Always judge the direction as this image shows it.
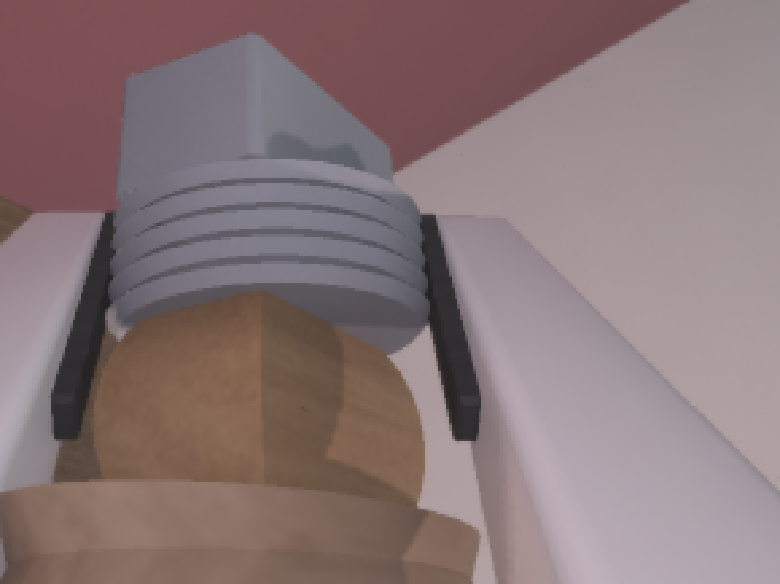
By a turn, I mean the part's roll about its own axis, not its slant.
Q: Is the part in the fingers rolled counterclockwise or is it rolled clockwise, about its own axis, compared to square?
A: counterclockwise
